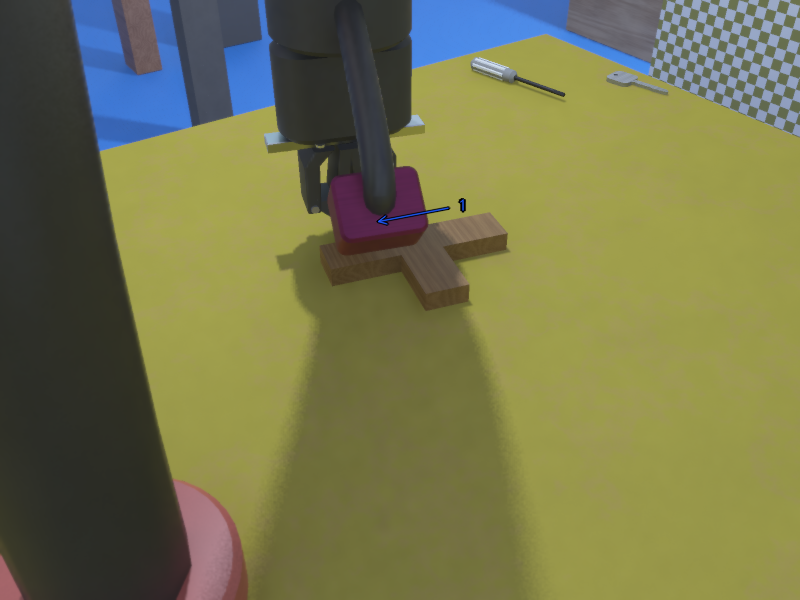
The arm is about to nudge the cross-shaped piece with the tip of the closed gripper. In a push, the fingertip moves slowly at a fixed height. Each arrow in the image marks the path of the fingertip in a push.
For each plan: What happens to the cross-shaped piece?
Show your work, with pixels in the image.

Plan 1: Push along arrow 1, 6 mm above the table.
Center of mass: [414, 247]
Path: [448, 208] to [378, 221]
Looking along the push, its line passes 35 mm right of the center of mass.
Pushing on the right turns it counterclockwise.
Answer: It slides, and turns counterclockwise by about 30° (seen from above).
